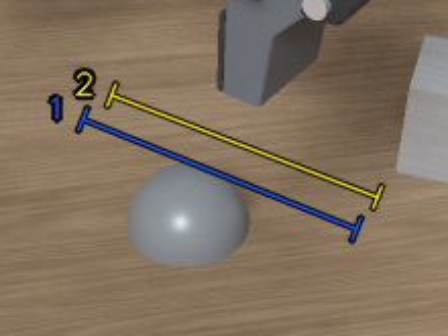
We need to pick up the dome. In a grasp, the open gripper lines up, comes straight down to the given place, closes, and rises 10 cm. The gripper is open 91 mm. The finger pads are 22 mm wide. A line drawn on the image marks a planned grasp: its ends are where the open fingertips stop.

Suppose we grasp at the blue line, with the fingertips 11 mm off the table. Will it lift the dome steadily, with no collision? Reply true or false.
false
